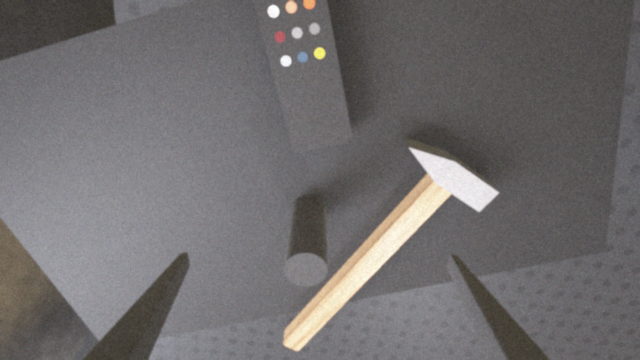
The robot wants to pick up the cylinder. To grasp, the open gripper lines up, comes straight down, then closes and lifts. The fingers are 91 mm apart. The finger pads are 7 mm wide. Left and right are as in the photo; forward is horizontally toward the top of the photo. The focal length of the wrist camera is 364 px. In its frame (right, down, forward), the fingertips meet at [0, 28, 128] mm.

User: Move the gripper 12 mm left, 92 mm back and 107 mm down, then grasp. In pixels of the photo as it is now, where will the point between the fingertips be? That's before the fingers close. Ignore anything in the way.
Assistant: [303, 263]

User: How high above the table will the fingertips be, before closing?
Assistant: 75 mm

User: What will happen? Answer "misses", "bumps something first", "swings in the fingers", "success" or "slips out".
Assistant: success
